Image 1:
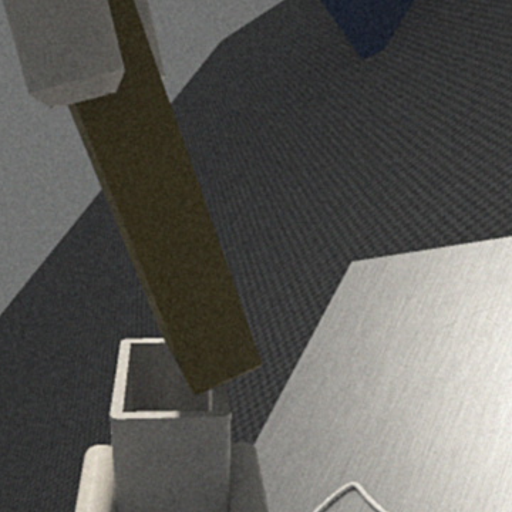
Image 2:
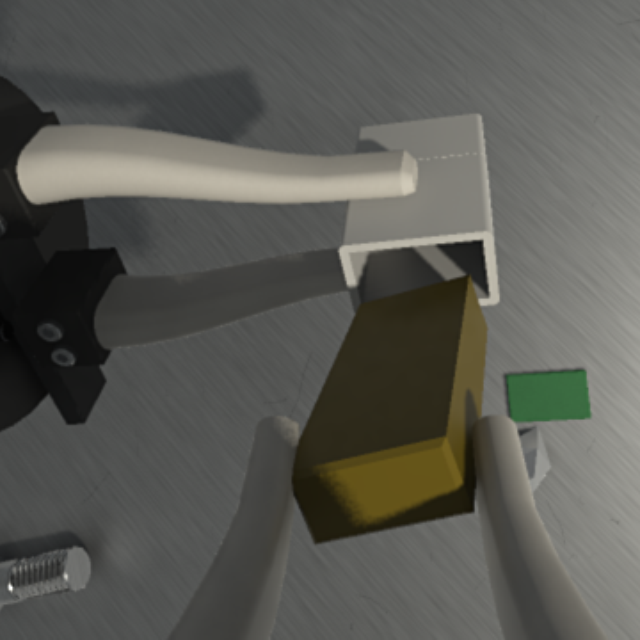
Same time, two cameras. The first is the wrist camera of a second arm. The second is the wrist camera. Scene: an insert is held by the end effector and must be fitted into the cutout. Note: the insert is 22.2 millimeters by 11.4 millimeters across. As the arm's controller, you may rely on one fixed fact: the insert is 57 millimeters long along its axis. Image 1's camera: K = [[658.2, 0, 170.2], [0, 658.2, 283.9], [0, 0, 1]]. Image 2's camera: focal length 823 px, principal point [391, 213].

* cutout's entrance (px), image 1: [169, 373]
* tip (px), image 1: [210, 354]
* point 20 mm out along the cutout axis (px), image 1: [167, 259]
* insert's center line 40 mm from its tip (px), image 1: [121, 124]
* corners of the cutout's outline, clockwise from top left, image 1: [130, 342], [208, 341], [218, 410], [122, 412]
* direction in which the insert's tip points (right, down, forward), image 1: [0.34, 0.87, 0.36]
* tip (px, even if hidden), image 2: [423, 314]
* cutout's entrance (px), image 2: [420, 275]
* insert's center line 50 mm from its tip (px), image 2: [385, 465]
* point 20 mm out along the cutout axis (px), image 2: [418, 351]
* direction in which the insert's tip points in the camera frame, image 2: [0.14, -0.29, 0.95]
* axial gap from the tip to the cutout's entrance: 3.4 mm
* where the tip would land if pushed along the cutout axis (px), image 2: [423, 302]
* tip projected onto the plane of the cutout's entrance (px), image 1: [210, 373]
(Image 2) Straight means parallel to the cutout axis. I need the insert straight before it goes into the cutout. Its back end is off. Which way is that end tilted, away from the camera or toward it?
Toward the camera.
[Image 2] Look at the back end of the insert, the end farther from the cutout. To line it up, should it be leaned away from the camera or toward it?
Away
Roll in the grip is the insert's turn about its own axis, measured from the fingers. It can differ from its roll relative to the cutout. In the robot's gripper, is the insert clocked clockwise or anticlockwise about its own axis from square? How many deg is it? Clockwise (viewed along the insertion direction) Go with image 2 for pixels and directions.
anticlockwise, 19°
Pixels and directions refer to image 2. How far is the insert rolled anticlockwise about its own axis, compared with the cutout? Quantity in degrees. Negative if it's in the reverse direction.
12
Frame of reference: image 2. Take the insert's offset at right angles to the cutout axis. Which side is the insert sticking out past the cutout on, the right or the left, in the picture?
right
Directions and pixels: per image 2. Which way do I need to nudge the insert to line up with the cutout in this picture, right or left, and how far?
Left, 0.8 mm
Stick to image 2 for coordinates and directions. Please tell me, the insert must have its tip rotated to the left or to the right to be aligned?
To the left.
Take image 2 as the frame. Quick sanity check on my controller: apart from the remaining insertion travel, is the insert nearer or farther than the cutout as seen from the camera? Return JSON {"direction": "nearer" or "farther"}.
{"direction": "farther"}
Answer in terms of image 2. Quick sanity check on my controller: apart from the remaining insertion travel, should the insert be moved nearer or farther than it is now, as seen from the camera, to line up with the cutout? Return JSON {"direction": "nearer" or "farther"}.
{"direction": "nearer"}
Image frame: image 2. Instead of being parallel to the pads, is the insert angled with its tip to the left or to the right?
right
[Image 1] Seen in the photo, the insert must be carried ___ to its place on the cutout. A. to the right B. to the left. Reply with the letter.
B
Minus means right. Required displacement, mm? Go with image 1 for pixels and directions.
6.8 mm
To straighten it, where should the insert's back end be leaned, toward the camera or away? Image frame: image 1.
It should be leaned away from the camera.
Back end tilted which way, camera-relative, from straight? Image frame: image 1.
Toward the camera.
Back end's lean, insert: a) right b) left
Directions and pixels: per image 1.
b
